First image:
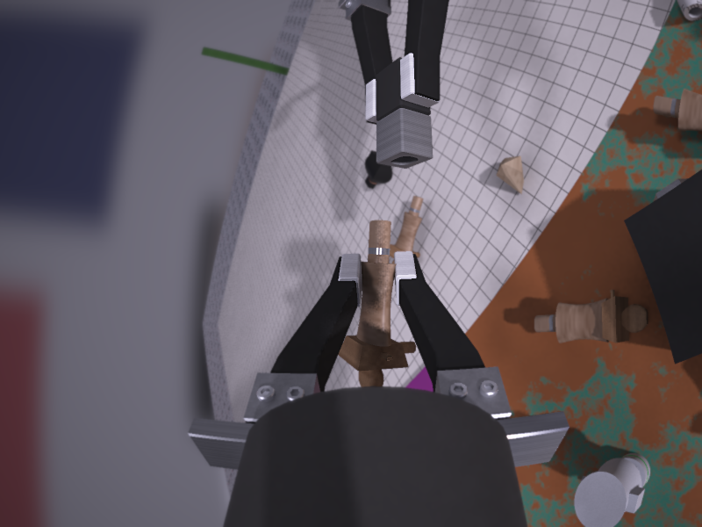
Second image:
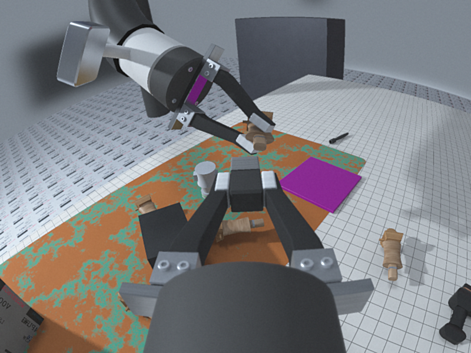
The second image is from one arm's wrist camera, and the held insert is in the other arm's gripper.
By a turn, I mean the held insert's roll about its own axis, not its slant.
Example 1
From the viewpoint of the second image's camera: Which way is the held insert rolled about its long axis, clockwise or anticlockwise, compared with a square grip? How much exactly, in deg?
26 degrees anticlockwise

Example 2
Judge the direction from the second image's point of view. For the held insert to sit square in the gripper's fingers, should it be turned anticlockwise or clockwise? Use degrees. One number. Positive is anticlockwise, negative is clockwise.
-26

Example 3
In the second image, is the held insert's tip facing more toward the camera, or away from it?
toward

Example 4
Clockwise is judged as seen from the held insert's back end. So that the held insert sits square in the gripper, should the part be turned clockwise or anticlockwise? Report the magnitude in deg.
26 degrees anticlockwise
